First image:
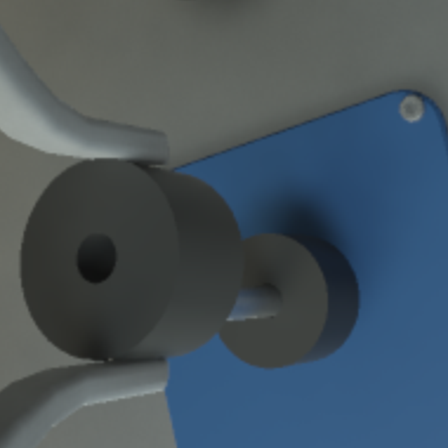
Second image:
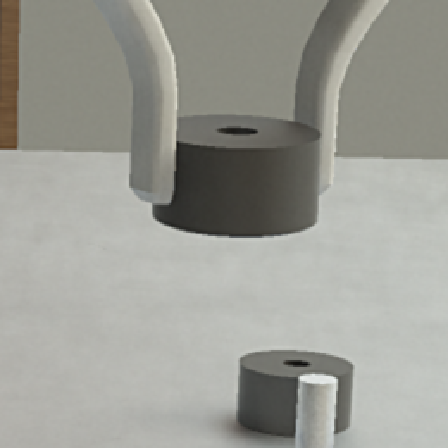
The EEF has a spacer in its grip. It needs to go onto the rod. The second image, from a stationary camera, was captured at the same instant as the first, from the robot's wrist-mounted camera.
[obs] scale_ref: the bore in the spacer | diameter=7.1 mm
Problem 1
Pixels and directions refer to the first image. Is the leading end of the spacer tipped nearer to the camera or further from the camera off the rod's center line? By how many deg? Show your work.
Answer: If it were straight, the spacer would be seen about 37° from end-on
It's seen about 40° from end-on
Its rear end leans 40 - 37 = 3° further from the camera, so its leading end points nearer to the camera
Answer: 3 deg nearer
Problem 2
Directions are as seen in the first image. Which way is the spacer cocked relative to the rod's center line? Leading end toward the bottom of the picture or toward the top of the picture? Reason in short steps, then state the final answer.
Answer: Leading end at x=167, y=264
10 mm back along its center line: x=120, y=260
If it were straight, that would be at x=123, y=264
The difference has a component of 4.5 px toward the top of the picture
At about 7.01 px/mm, that's 4.5 / 7.01 = 0.6 mm
Its rear end leans asin(0.6 / 10) = 3° that way, so its leading end points toward the bottom of the picture
Answer: down
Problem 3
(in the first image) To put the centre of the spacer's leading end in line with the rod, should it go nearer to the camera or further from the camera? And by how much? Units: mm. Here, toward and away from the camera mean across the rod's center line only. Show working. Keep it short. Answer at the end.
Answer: The first image: leading end at x=167, y=264, rod at x=185, y=306
The second image: leading end at x=235, y=217, rod at x=318, y=379
Let g be the gap along the axis, d the offset away from the first image's camera, and s the offset downward in the first image
s ≈ -7.0 mm
In the first image it looks 2.2 mm out along the axis: 0.59 g + 0.81 d + 0.03 s = 2.2
In the second image it looks 26.5 mm out along the axis: 0.97 g - 0.18 d + 0.16 s = 26.5
Solving: g = 25.6 mm, d = -15.6 mm
Answer: 15.6 mm further
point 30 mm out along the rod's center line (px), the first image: x=64, y=314
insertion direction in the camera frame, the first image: [0.34, 0.00, 0.94]
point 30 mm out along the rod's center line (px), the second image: x=328, y=204
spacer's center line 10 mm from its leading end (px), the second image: x=236, y=159
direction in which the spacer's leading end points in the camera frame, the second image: [-0.05, 0.93, 0.35]
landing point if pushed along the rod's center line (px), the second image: x=228, y=363
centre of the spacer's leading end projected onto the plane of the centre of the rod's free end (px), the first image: x=258, y=264
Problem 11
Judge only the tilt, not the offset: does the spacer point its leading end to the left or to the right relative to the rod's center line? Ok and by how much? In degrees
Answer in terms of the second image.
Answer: 1 deg right
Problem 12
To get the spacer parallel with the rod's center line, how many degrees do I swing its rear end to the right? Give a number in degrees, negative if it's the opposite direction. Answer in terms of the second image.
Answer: 1
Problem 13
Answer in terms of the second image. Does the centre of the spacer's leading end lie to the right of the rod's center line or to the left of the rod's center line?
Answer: left
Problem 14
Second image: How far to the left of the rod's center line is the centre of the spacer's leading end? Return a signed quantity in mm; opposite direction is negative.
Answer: 15.5
